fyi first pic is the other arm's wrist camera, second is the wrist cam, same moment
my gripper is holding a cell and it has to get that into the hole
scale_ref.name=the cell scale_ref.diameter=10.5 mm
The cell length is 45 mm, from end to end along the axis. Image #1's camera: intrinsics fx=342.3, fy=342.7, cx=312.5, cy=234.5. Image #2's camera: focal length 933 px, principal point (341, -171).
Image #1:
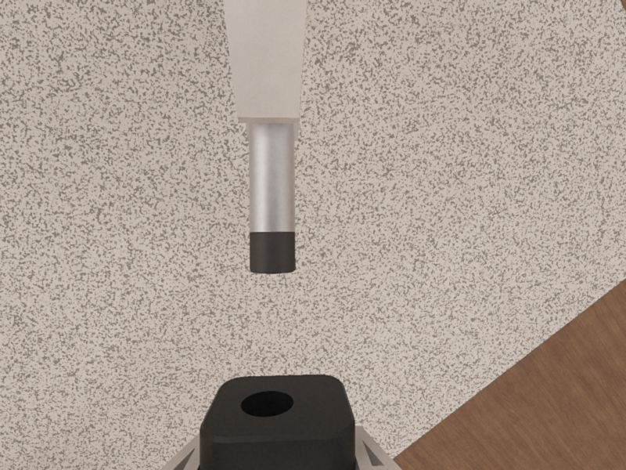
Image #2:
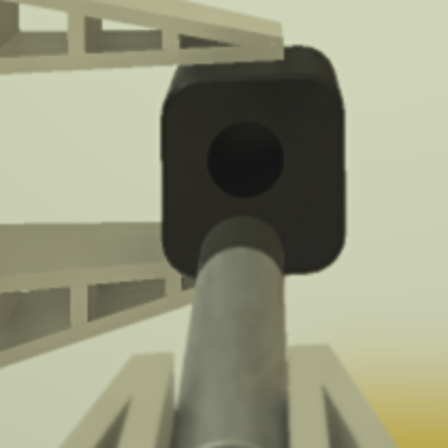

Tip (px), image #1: (272, 271)
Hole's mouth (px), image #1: (267, 402)
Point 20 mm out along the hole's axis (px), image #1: (266, 316)
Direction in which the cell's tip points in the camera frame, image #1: [0.01, 1.00, 0.01]
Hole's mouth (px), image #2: (245, 159)
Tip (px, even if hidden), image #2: (241, 256)
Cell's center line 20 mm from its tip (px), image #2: (236, 343)
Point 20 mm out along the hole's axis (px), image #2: (242, 211)
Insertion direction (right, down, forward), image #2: [-0.08, 0.00, 1.00]
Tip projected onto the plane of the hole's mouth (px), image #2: (247, 168)
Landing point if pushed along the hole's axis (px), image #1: (273, 402)

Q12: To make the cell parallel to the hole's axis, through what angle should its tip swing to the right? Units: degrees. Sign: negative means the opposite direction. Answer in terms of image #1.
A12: 0

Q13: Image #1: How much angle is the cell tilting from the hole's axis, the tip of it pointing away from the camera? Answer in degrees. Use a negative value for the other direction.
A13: 0

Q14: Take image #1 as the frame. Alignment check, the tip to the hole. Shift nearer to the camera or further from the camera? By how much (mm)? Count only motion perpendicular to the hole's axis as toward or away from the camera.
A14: Nearer, 0.1 mm

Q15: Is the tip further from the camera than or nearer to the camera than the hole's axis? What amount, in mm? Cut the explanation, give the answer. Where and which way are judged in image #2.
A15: Further, 1.4 mm

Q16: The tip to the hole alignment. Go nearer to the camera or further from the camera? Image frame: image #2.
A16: Nearer
